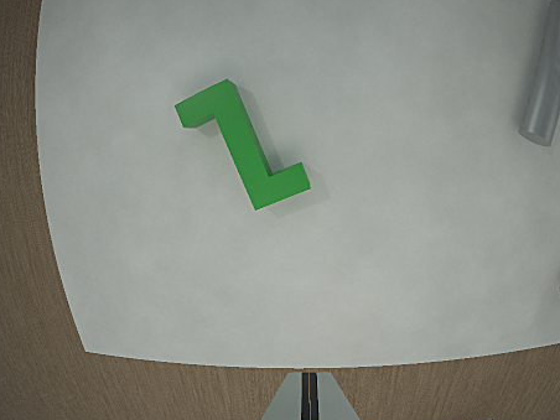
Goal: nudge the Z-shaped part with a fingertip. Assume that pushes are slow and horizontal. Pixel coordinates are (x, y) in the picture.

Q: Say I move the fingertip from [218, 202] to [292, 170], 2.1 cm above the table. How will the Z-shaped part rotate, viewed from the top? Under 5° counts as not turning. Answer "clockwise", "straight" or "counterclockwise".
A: counterclockwise
